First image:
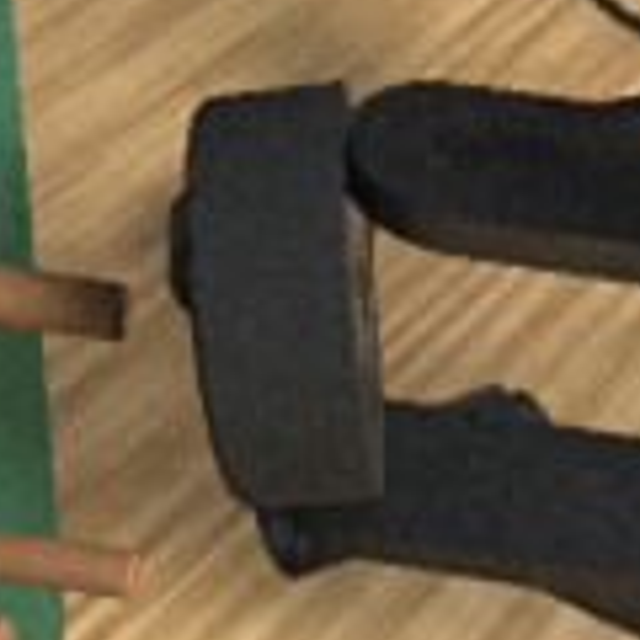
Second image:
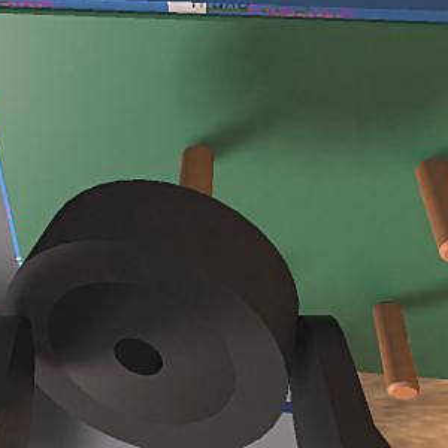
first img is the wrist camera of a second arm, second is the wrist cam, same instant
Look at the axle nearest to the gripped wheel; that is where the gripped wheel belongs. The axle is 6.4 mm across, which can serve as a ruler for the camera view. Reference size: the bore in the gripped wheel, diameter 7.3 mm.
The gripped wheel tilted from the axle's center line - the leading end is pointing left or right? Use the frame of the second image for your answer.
Right
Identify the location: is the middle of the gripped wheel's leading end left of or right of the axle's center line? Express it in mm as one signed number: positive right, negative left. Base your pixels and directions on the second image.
-3.5
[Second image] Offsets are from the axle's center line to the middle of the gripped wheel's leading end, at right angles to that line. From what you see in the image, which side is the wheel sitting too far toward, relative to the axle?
The left
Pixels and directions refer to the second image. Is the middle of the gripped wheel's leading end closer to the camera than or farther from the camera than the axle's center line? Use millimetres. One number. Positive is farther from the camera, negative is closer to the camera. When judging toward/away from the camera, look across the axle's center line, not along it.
0.5
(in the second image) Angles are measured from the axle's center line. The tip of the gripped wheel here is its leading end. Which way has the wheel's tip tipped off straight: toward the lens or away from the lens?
Away from the lens, by 8°.
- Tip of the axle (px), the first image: (127,313)
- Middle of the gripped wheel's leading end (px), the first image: (223,304)
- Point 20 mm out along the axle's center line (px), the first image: (316,341)
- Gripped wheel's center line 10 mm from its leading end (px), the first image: (320,295)
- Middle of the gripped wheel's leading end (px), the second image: (166,284)
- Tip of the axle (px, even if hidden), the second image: (191,235)
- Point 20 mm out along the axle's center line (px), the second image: (184,341)
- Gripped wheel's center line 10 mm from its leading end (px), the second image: (147,333)
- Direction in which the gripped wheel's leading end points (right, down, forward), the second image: [0.29, -0.46, 0.84]
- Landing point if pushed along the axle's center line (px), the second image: (171,235)
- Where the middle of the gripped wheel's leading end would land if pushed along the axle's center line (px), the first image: (126,290)
